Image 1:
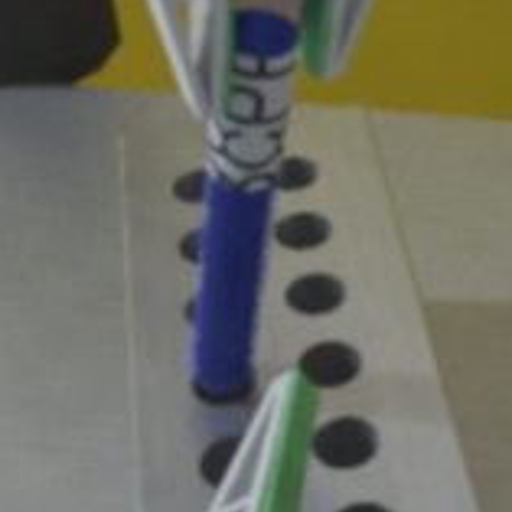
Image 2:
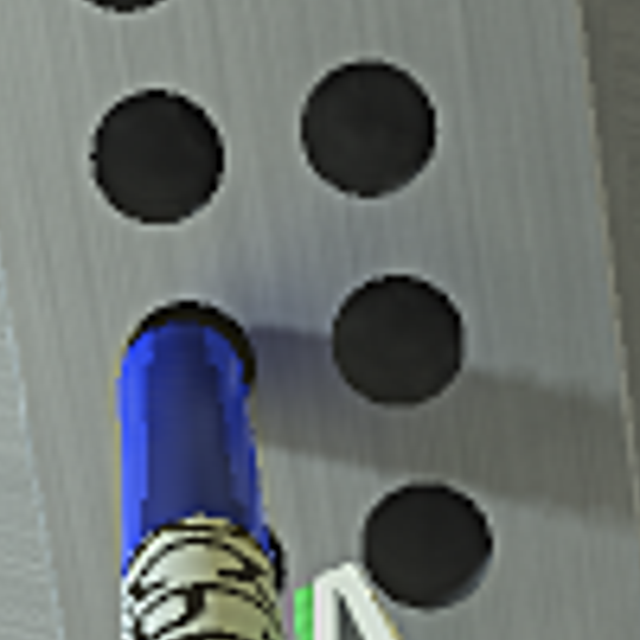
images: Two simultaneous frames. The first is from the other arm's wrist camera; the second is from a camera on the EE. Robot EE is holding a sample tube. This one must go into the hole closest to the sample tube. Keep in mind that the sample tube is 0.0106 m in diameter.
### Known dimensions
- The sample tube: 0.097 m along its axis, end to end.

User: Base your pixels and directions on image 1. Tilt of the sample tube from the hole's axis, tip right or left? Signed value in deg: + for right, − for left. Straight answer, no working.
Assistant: -10
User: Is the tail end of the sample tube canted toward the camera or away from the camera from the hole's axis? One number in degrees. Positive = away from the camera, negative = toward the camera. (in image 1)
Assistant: -8
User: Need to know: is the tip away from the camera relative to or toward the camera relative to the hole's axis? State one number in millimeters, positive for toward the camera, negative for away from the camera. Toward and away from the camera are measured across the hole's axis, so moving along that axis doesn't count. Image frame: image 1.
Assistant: 0
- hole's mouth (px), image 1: (224, 381)
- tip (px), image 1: (221, 368)
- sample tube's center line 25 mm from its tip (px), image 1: (232, 271)
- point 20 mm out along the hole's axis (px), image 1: (210, 297)
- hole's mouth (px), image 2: (189, 366)
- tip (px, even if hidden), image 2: (181, 379)
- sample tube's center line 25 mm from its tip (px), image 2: (189, 475)
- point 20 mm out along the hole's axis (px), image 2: (148, 416)
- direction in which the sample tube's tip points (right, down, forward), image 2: [-0.04, -0.34, 0.94]
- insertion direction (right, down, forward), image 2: [0.15, -0.24, 0.96]
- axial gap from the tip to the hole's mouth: 4 mm
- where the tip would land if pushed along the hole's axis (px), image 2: (188, 371)
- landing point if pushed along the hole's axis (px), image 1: (223, 382)
